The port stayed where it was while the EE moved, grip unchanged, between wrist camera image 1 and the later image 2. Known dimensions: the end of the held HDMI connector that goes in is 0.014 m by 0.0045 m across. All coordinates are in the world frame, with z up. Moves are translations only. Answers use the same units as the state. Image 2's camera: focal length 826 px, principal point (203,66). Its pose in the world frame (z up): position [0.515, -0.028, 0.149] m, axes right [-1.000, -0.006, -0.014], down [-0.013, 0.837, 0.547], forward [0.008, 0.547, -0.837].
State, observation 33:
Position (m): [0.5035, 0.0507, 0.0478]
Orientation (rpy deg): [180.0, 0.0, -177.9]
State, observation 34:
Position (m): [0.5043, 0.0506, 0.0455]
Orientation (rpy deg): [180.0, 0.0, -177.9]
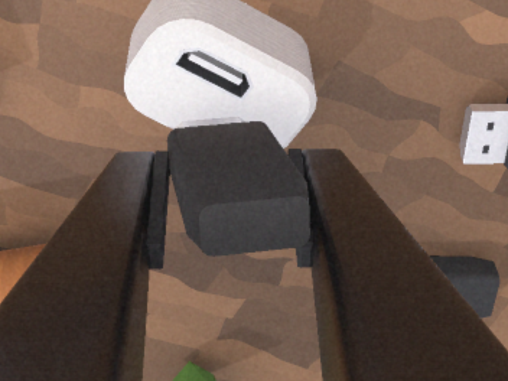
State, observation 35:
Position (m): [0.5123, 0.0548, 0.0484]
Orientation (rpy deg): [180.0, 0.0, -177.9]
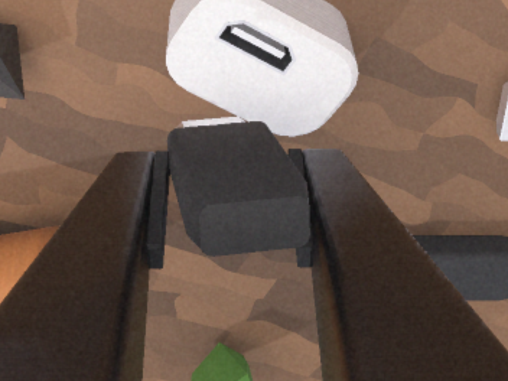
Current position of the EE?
[0.5123, 0.0548, 0.0484]
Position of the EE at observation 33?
[0.5035, 0.0507, 0.0478]
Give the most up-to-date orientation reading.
[180.0, 0.0, -177.9]
